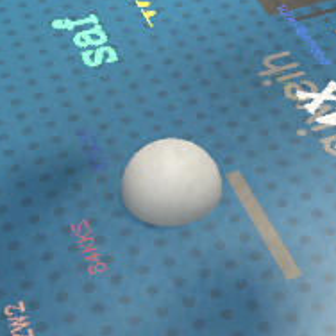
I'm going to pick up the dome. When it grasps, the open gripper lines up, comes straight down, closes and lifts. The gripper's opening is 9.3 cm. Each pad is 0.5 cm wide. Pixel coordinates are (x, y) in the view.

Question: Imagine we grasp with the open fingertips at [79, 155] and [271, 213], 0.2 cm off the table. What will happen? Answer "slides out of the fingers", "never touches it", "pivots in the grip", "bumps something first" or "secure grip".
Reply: secure grip
